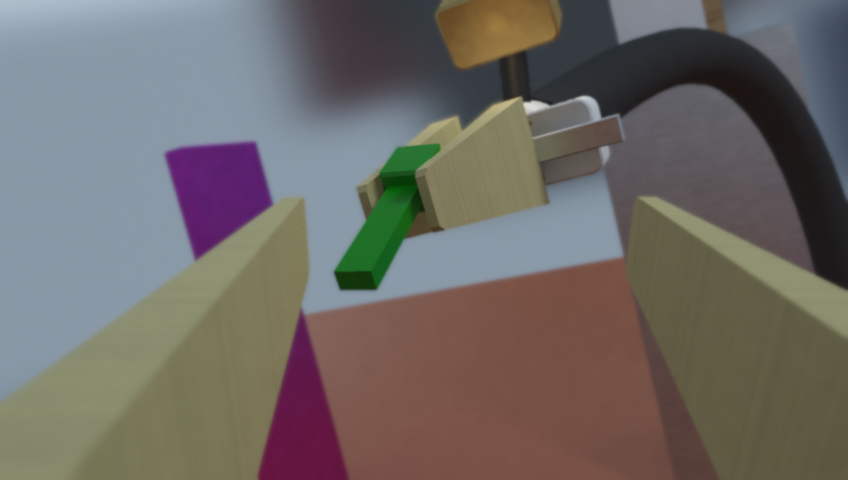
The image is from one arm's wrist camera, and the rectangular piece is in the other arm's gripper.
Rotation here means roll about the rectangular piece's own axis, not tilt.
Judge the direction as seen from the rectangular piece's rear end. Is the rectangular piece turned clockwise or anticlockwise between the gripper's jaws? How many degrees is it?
Anticlockwise, 11°
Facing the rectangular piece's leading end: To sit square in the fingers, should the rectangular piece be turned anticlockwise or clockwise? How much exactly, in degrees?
Anticlockwise, 11°
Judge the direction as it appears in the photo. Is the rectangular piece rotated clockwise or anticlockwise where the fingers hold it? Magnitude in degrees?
Clockwise, 11°
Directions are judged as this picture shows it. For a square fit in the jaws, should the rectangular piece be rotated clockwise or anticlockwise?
Anticlockwise
